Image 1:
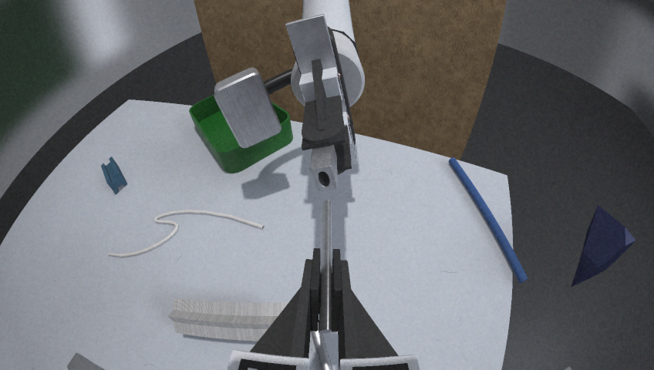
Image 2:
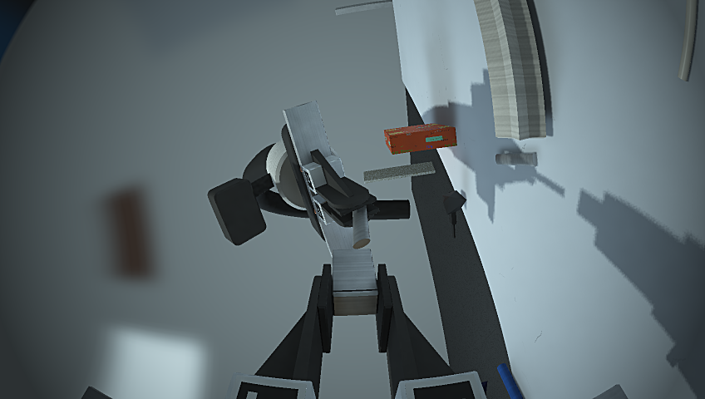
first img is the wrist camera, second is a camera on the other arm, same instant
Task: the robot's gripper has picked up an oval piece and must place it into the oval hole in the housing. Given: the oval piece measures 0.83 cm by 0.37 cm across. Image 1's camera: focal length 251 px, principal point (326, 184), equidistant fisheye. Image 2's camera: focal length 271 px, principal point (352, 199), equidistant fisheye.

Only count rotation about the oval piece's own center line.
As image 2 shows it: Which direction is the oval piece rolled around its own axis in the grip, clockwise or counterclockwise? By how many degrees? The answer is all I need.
Counterclockwise, 16°

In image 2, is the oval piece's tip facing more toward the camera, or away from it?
Toward

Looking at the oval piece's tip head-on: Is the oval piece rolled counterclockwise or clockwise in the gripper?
Counterclockwise

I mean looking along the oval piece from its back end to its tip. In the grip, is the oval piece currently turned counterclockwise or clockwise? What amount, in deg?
Clockwise, 16°

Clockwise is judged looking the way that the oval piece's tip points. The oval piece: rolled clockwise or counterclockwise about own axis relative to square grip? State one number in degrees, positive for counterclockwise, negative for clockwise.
-16
